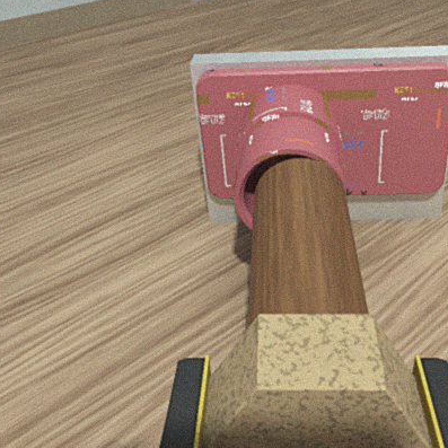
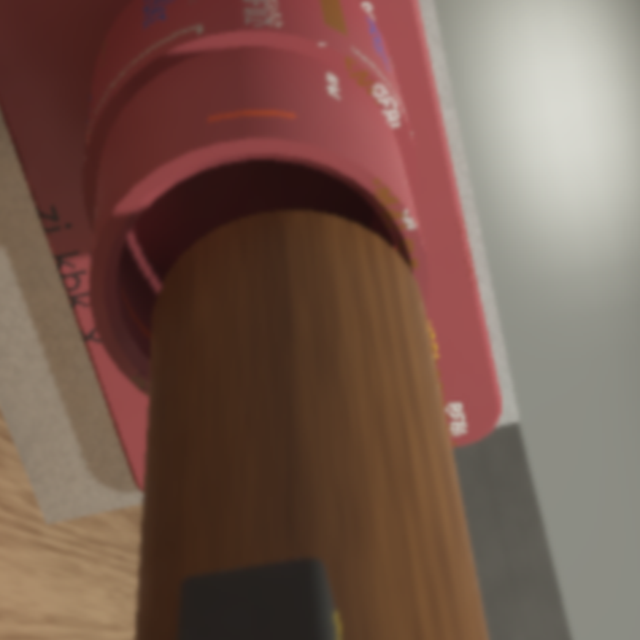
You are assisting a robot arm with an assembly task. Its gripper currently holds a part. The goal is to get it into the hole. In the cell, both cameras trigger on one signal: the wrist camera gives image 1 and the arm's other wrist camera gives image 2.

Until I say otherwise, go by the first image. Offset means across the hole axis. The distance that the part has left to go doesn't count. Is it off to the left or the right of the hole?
right

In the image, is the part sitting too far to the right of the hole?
Yes

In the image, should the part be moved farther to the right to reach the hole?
No

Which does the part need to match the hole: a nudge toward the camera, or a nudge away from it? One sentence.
It needs a nudge away from the camera.

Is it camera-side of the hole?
Yes.

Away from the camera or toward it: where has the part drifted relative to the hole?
Toward it
